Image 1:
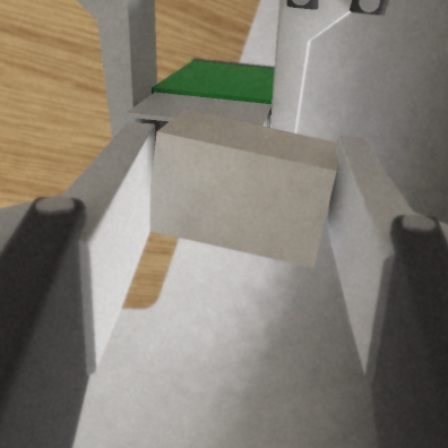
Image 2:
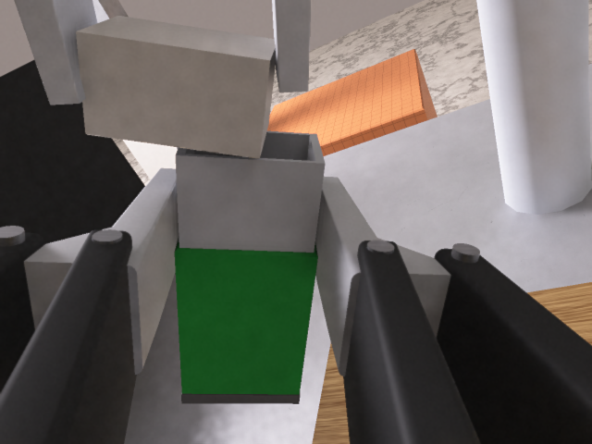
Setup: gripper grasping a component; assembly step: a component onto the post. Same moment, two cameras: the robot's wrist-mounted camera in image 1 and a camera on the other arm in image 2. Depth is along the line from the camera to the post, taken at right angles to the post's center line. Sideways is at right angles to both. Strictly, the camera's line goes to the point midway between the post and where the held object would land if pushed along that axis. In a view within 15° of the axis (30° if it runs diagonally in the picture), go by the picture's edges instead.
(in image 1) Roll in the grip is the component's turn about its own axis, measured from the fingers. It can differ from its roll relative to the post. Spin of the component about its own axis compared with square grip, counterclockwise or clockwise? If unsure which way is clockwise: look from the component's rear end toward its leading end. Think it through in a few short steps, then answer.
Across its leading end, its midline runs from (180, 153) to (329, 186)
Square in the fingers, that would run from (179, 161) to (331, 178)
So it's rolled about 6° clockwise
Answer: clockwise
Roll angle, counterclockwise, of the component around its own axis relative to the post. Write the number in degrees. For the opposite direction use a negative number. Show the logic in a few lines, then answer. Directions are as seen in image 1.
Across its leading end, its midline runs from (180, 153) to (329, 186)
Matched to the post, that would run from (179, 160) to (331, 179)
So it's rolled about 6° clockwise
Answer: -6
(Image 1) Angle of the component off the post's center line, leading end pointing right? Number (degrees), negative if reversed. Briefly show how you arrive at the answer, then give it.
Leading end at (254, 169)
20 mm back along its center line: (238, 201)
If it were straight, that would be at (242, 201)
The difference has a component of 4.4 px left
At about 4.9 px/mm, that's 4.4 / 4.9 = 0.9 mm
Its rear end leans asin(0.9 / 20) = 3° that way, so its leading end points right
Answer: 3
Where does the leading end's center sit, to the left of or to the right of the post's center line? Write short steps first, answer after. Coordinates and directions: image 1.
Leading end at (254, 169), post at (193, 156)
Gap along the axis ≈ 2.1 mm
Pushed straight on, it lands at (255, 167)
Its miss has a component of 60.3 px right
Scale that way ≈ 4.21 px/mm
Offset = 60.3 / 4.21 = 14.3 mm
Answer: right
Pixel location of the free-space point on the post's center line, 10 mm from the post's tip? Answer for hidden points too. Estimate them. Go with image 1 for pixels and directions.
(183, 169)
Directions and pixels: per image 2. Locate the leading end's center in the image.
(185, 129)
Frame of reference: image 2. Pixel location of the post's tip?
(252, 143)
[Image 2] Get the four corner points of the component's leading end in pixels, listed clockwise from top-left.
(85, 135), (122, 103), (268, 124), (259, 159)
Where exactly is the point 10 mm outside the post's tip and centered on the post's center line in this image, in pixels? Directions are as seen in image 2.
(253, 101)
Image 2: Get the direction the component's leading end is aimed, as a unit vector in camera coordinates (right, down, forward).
[-0.14, 0.85, 0.51]
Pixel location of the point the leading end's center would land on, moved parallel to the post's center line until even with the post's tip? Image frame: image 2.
(186, 138)
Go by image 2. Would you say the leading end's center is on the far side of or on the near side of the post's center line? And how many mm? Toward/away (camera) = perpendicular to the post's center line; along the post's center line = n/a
far side, 2.2 mm
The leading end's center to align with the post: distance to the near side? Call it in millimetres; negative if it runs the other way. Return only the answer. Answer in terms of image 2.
2.2
